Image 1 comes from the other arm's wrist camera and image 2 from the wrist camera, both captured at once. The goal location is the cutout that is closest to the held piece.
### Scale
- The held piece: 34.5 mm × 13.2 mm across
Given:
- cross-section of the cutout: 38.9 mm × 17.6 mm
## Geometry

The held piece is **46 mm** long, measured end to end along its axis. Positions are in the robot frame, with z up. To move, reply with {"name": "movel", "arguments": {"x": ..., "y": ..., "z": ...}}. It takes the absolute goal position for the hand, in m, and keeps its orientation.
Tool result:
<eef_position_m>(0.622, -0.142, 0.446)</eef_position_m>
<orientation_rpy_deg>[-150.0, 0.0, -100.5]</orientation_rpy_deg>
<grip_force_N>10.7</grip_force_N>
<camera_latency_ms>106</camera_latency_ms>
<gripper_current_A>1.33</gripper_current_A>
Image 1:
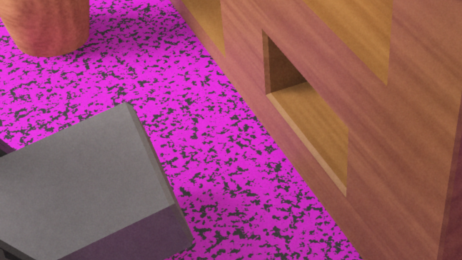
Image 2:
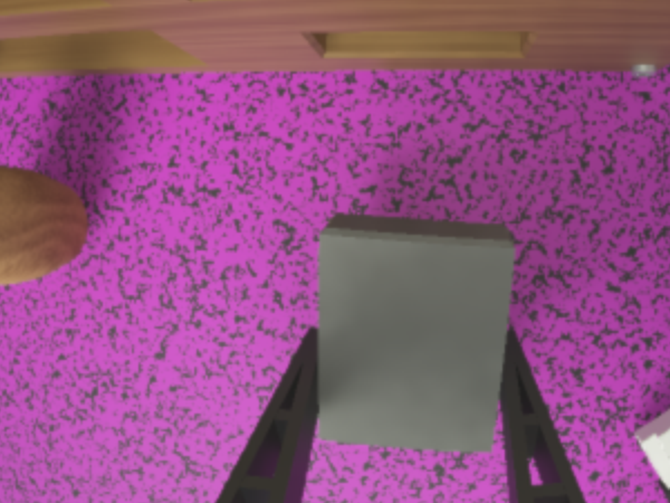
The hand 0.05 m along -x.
{"name": "movel", "arguments": {"x": 0.572, "y": -0.142, "z": 0.446}}
